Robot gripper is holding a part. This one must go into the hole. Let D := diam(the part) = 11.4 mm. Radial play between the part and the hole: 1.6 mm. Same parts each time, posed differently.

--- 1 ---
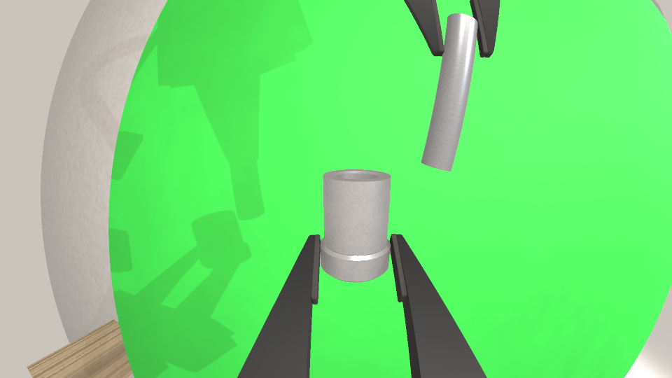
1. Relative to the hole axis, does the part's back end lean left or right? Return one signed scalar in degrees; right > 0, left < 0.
+11
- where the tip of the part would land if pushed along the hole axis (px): (435, 175)

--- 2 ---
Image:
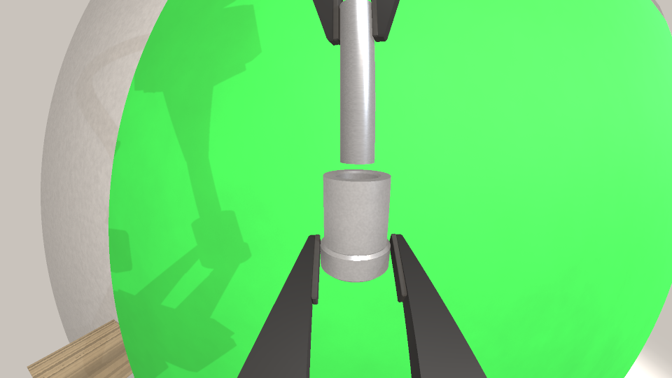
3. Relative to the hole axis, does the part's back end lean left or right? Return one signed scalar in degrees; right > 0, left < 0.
0
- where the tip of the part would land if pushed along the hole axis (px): (357, 174)

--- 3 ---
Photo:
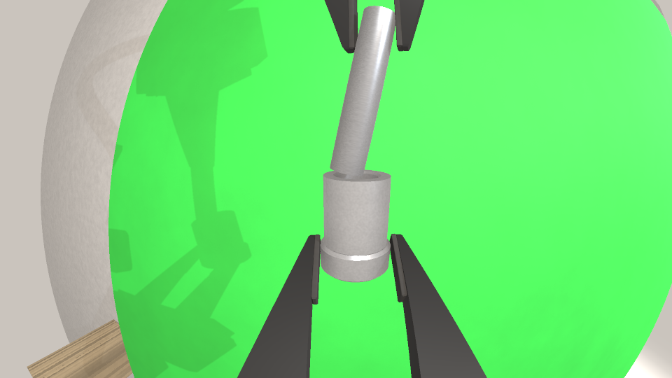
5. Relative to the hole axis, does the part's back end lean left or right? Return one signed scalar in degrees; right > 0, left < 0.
+12
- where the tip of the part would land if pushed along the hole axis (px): (346, 174)

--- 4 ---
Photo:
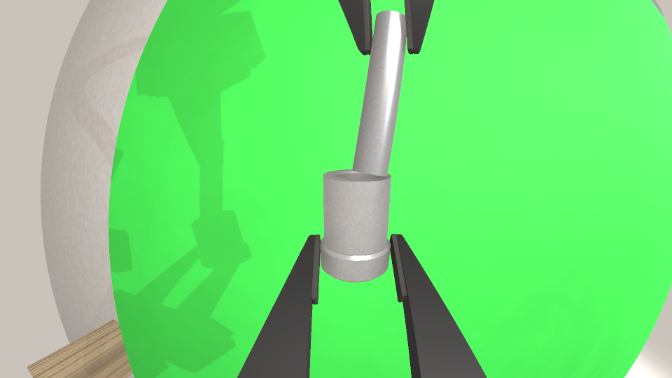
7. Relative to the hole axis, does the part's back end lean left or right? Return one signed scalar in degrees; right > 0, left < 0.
+8
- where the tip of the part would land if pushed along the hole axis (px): (369, 176)

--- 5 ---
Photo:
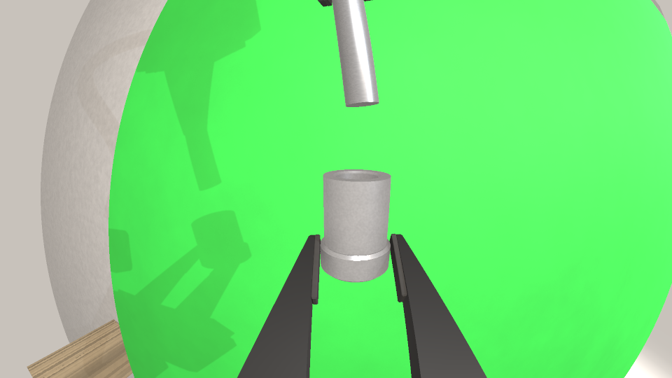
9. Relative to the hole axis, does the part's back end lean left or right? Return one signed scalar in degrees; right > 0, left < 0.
-7
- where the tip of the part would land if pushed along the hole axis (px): (361, 173)

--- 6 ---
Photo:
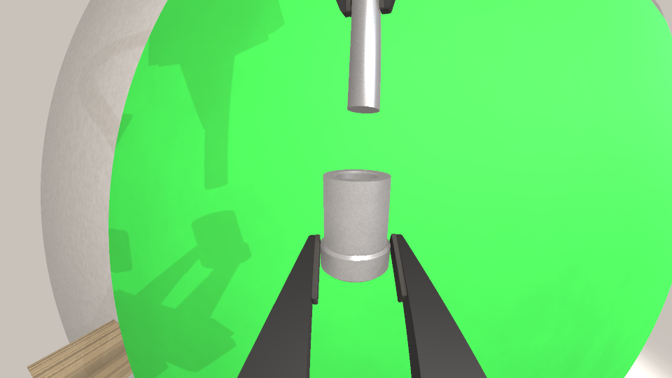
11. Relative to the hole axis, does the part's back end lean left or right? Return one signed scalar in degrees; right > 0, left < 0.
+2
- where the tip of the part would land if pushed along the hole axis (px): (362, 171)

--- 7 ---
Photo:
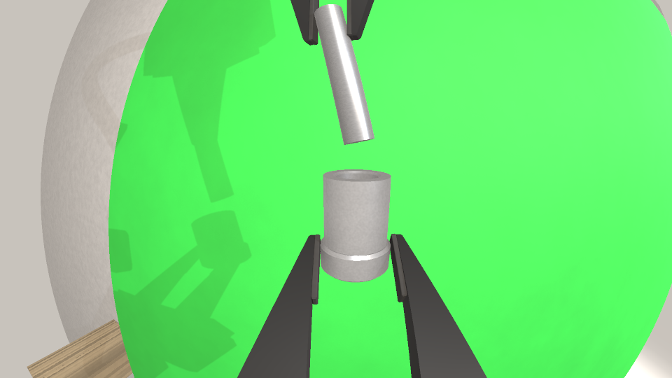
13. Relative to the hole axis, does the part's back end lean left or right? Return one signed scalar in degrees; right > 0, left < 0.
-13
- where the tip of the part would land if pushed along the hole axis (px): (358, 170)
